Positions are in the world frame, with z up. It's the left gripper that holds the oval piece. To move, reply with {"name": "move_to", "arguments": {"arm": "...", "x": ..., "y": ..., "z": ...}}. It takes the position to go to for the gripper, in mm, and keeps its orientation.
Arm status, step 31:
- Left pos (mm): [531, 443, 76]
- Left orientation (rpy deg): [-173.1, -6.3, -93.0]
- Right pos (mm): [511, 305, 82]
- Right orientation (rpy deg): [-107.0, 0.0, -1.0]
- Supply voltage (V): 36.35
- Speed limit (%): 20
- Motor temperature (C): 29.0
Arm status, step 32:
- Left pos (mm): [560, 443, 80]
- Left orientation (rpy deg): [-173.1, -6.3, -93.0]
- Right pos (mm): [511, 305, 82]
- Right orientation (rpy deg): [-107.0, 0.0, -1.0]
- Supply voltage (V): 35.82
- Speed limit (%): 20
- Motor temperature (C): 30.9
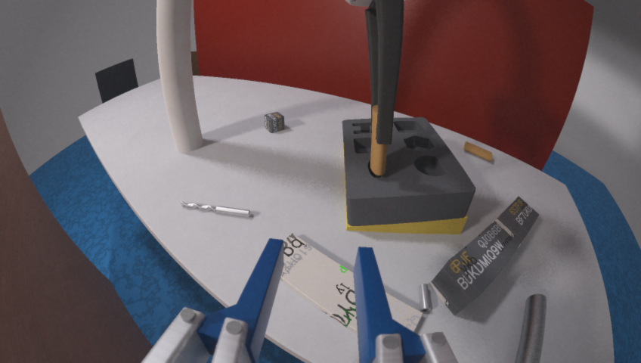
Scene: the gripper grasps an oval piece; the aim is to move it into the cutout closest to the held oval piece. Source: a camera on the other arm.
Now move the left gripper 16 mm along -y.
{"name": "move_to", "arguments": {"arm": "left", "x": 560, "y": 427, "z": 80}}
